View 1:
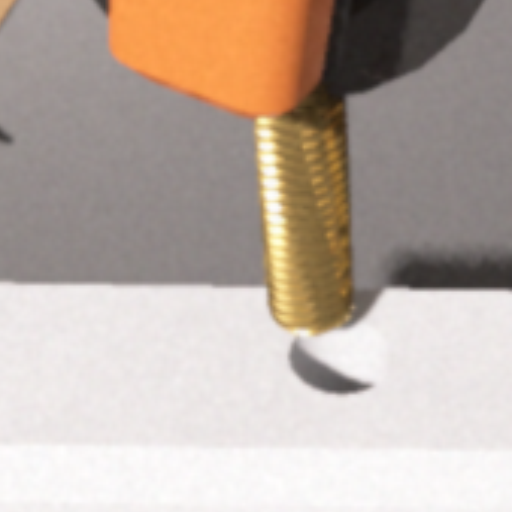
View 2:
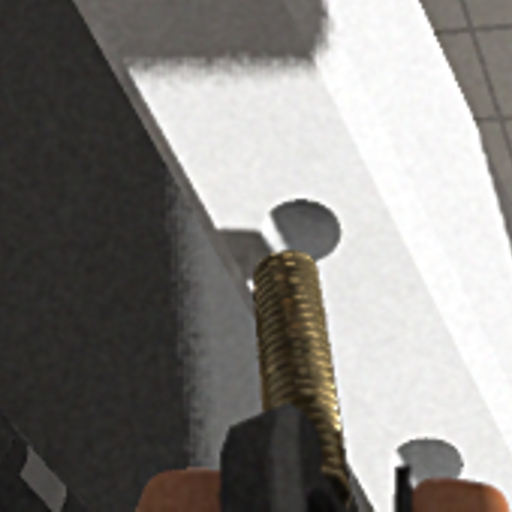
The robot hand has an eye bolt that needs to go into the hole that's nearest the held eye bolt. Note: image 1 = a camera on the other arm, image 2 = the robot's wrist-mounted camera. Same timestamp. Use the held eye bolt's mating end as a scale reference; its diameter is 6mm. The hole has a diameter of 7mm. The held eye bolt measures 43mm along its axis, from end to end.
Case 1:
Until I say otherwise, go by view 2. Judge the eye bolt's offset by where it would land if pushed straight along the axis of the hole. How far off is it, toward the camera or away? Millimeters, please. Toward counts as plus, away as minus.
-2.8 mm

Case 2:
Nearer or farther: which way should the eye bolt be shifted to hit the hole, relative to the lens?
Nearer

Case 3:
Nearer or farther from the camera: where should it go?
nearer

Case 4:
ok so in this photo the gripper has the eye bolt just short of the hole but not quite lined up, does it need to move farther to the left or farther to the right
farther to the right

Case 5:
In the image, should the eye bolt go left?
No

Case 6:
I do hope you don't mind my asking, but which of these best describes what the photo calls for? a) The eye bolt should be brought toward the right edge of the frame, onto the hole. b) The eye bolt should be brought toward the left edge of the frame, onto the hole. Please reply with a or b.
a

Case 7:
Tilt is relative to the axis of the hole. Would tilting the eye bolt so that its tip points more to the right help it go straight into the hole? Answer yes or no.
yes
